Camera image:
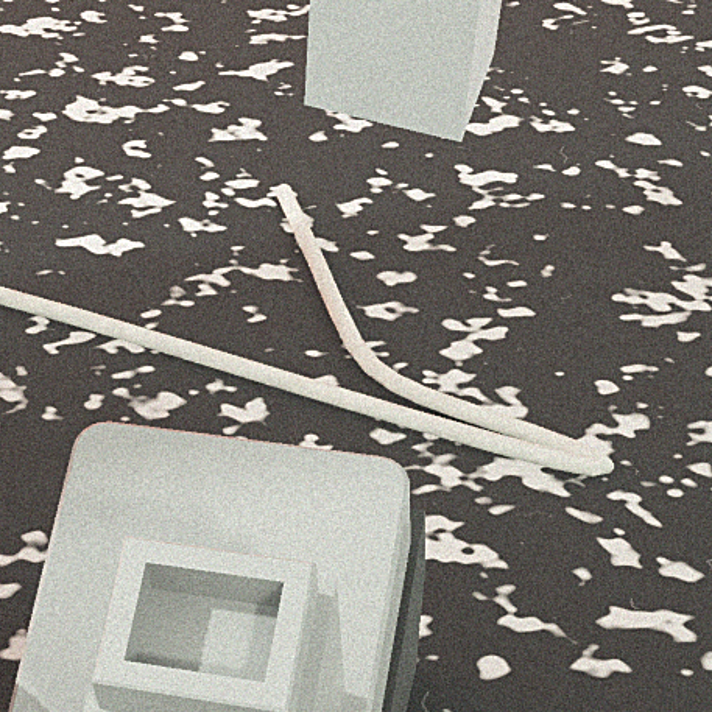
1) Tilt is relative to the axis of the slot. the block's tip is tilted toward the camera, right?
yes

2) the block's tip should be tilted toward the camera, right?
no

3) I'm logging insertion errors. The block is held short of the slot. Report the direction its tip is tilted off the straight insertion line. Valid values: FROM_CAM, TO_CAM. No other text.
TO_CAM

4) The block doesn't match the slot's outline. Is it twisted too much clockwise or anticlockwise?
clockwise

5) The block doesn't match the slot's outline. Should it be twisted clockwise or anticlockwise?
anticlockwise

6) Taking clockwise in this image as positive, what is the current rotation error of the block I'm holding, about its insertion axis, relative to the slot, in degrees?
+7.7°

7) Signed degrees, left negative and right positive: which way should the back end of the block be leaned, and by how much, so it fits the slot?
-4.8°

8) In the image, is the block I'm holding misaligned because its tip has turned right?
No

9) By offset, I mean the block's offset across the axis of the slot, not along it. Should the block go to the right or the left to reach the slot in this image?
The left

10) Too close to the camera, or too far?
Too far.

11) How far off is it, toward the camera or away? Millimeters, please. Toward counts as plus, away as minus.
-21.8 mm
